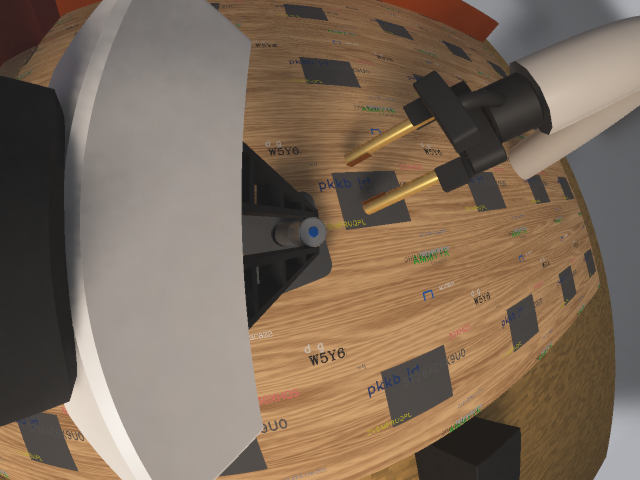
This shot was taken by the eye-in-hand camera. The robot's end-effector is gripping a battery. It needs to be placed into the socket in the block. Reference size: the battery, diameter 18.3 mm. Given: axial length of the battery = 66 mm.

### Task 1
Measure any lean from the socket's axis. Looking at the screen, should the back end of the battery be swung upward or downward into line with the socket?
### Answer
downward
